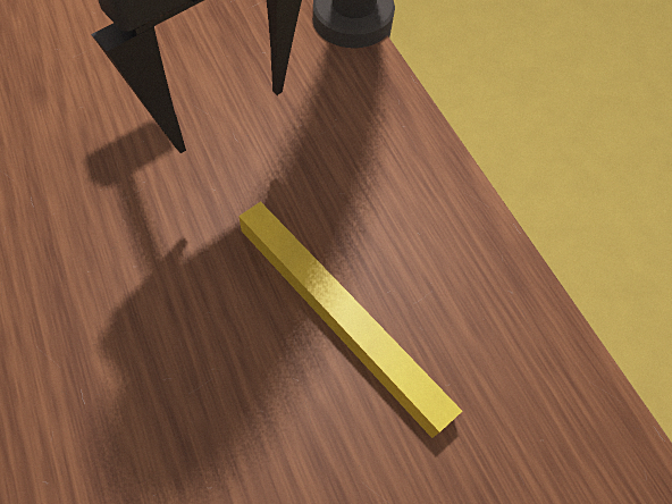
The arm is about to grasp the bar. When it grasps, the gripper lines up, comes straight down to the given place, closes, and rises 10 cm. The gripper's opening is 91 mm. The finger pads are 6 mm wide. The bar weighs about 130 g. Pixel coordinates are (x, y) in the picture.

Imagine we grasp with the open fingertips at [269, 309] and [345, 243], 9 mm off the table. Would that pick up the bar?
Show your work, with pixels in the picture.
Way in: clear.
The fingers overlap it by 15 mm from their tips.
Width at the pads: 24 mm
Once gripped, the pads press on it about 5° from head-on.
Weight: about 130 g
Center of mass: [340, 311], 43 mm horizontally from the middle of where it's gripped
The pads can hold that.
Answer: Yes
